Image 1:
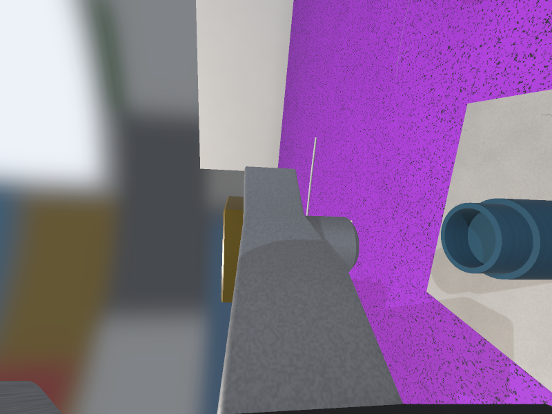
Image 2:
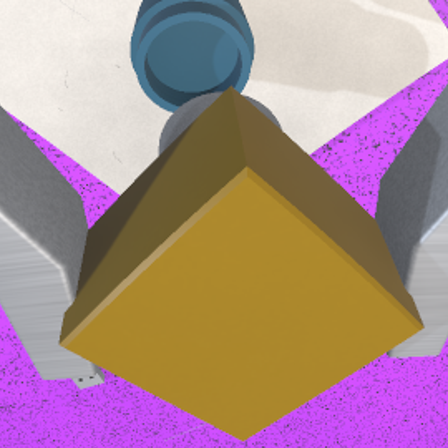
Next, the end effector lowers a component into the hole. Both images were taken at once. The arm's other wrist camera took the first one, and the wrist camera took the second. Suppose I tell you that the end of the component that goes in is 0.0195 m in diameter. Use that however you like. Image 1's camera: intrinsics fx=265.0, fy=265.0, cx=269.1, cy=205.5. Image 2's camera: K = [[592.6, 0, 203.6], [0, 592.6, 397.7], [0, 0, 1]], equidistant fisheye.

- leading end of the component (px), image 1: (349, 244)
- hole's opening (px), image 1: (467, 237)
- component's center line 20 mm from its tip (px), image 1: (293, 243)
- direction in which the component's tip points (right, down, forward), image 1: [0.99, 0.03, 0.12]
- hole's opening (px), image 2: (193, 65)
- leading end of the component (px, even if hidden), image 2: (221, 143)
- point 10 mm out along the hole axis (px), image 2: (194, 81)
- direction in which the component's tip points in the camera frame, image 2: [-0.03, -0.78, 0.62]
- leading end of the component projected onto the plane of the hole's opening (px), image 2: (209, 57)
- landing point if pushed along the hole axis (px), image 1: (462, 246)
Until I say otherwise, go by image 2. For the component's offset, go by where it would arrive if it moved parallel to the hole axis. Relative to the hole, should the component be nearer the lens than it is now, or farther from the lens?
Farther
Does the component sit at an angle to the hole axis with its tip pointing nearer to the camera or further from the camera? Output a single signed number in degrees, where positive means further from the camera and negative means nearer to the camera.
0
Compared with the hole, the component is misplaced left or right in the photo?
Right
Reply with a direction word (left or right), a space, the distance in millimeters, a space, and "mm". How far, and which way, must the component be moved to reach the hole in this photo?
left 3.7 mm
